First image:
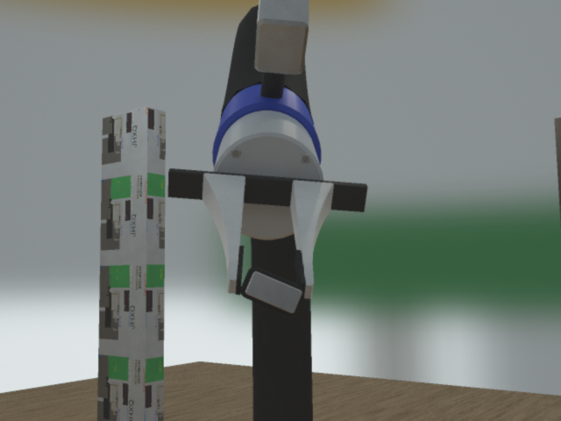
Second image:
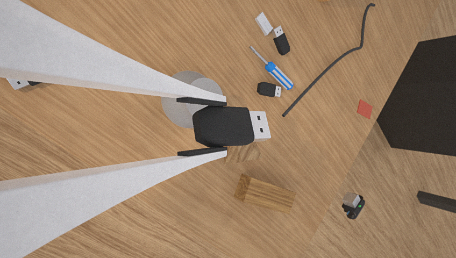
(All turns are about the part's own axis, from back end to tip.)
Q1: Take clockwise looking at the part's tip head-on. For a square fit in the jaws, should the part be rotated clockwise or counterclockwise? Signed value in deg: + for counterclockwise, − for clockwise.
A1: 19

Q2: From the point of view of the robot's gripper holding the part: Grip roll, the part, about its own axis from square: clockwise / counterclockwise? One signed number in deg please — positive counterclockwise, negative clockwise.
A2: 19
